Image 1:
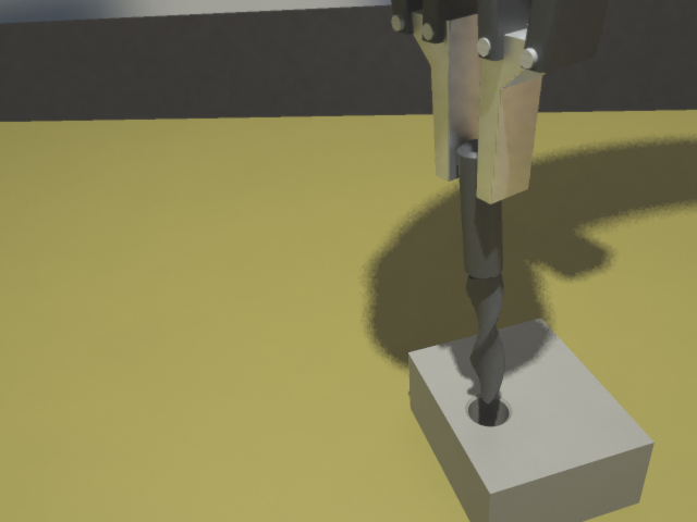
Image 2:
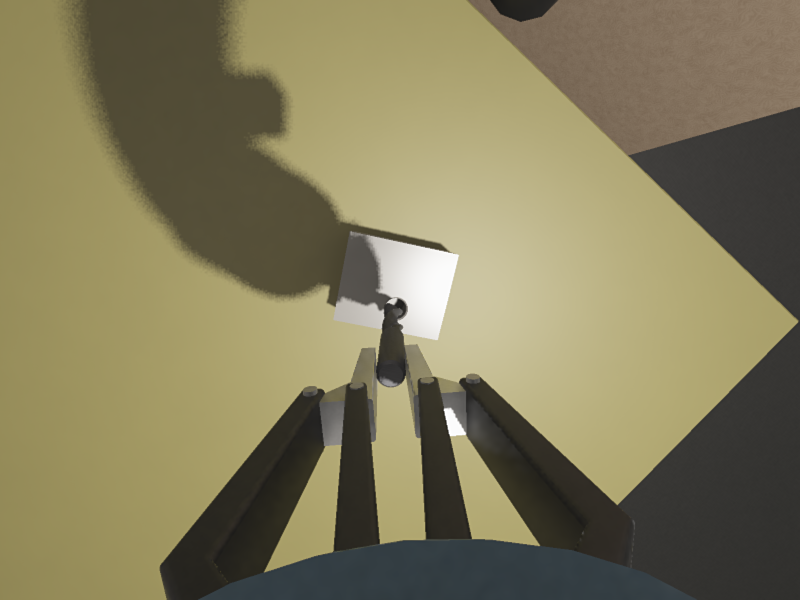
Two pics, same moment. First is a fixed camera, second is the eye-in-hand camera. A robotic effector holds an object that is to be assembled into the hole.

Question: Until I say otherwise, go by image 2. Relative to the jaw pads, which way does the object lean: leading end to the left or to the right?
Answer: Right
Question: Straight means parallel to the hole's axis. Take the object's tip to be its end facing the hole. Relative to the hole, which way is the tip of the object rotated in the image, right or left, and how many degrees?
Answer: Right, 2 degrees
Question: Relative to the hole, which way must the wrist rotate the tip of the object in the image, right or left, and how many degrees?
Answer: Left, 2 degrees
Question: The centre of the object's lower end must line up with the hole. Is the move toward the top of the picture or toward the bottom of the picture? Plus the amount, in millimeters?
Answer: Down, 1.5 mm
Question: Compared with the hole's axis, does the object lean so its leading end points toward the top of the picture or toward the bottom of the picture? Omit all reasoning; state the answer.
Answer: Up
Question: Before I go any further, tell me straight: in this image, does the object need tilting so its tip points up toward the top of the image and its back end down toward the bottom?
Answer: No
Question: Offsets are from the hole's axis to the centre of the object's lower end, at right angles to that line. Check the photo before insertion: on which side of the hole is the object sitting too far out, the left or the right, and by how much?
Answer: The left, 2.1 mm
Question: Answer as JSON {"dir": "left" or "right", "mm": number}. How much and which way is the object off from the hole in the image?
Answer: {"dir": "left", "mm": 2.1}
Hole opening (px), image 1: (488, 409)
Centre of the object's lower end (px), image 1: (488, 391)
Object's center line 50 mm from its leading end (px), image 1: (484, 284)
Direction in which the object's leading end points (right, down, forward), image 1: [0.14, 0.84, 0.53]
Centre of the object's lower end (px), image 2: (393, 309)
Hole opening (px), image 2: (395, 309)
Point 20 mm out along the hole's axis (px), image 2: (397, 315)
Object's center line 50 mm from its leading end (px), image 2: (392, 333)
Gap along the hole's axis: 6.8 mm
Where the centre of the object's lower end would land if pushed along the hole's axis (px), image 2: (392, 307)
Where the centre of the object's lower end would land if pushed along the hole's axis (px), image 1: (488, 404)
